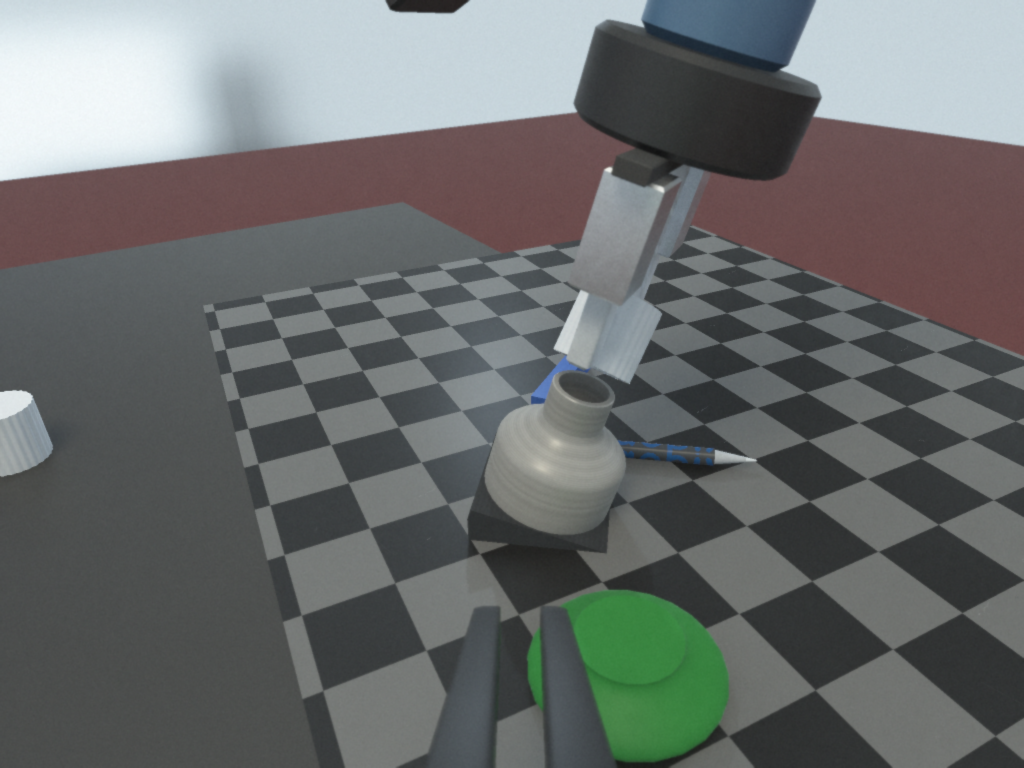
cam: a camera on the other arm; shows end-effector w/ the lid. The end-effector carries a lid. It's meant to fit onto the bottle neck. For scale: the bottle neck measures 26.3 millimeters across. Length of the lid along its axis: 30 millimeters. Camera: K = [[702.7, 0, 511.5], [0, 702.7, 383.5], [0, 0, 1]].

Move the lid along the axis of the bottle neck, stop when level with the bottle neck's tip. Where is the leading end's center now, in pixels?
(582, 389)
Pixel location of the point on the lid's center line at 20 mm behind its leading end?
(612, 320)
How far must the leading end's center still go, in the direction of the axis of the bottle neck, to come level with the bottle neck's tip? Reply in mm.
11.0 mm
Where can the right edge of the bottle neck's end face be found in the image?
(613, 398)
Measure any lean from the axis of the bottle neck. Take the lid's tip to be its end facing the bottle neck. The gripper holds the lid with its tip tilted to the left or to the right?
The tip is tilted to the left.
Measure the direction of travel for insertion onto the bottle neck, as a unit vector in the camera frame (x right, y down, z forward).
[-0.25, 0.82, 0.51]
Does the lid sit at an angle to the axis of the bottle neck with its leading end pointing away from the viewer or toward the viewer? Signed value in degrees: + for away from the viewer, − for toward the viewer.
-29
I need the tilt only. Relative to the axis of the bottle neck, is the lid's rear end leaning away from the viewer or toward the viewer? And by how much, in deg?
away, 29 deg
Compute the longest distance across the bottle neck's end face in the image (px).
63 px
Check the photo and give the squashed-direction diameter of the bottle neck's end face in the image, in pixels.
30 px
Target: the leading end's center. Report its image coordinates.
(591, 366)
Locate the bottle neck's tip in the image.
(584, 387)
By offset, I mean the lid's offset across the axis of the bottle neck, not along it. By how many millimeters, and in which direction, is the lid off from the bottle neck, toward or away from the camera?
2.0 mm toward the camera
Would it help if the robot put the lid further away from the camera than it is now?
Yes
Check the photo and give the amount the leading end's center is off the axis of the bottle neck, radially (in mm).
2.0 mm
